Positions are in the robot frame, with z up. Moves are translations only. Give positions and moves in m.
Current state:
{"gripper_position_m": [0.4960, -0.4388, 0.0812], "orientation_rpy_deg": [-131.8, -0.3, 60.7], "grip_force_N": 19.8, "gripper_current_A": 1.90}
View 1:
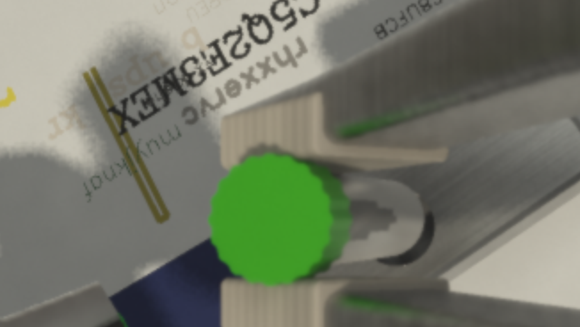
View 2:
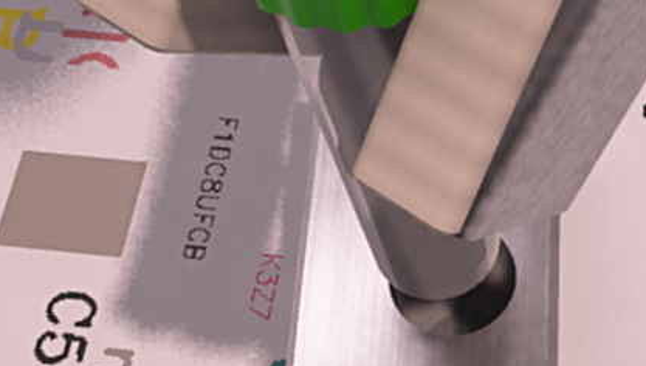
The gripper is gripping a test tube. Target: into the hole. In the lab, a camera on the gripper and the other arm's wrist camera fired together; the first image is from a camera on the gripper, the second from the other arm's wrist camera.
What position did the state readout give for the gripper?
[0.4960, -0.4388, 0.0812]
